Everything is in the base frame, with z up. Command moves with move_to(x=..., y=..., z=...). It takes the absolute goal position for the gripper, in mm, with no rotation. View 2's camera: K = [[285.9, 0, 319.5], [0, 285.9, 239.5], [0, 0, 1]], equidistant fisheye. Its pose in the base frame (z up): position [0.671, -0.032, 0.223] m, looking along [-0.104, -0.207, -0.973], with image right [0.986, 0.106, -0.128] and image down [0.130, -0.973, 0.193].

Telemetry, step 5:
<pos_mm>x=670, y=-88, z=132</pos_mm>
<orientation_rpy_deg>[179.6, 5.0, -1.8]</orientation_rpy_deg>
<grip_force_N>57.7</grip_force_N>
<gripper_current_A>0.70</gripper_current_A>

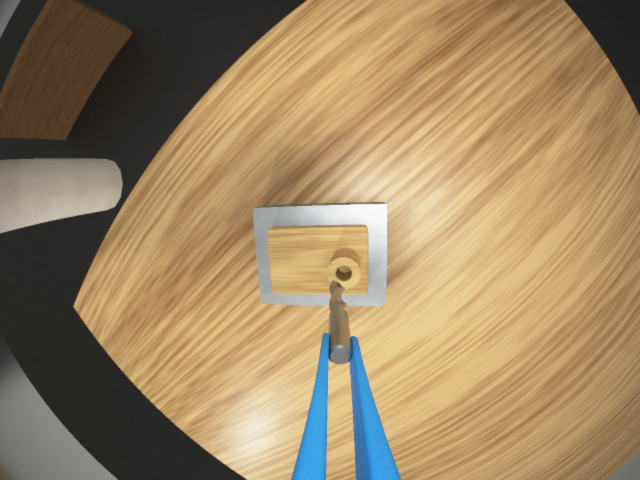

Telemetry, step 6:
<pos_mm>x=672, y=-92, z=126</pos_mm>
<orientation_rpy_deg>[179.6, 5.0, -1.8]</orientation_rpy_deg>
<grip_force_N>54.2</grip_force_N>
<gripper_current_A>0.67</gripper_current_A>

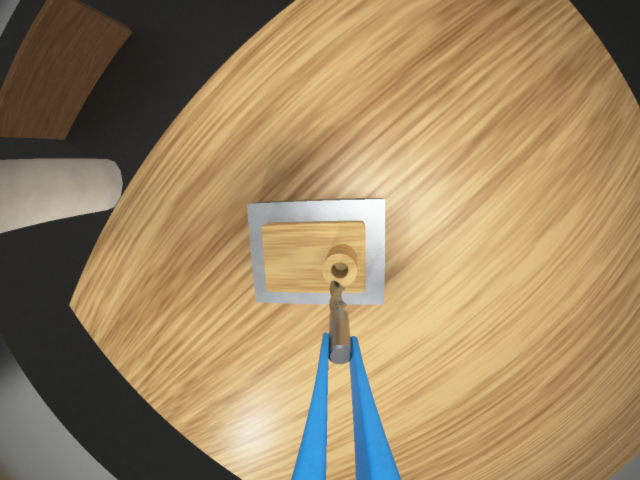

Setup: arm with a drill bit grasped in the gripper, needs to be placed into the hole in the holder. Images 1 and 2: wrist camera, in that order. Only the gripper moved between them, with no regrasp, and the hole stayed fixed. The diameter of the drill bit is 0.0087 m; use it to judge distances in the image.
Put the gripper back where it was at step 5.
move_to(x=670, y=-88, z=132)
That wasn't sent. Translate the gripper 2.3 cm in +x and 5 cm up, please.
move_to(x=695, y=-92, z=176)
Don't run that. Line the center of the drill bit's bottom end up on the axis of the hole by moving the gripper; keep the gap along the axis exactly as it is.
move_to(x=672, y=-84, z=126)
